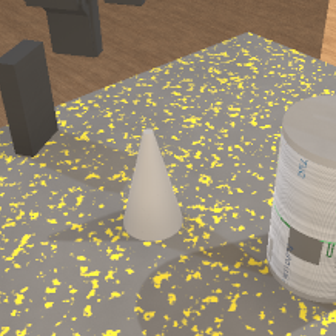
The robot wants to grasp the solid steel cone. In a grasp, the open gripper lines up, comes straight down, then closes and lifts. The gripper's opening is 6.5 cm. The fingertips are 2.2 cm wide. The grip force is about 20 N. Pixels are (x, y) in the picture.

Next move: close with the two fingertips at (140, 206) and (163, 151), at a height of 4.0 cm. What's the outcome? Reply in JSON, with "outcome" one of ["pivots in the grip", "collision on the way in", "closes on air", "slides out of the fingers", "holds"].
{"outcome": "holds"}
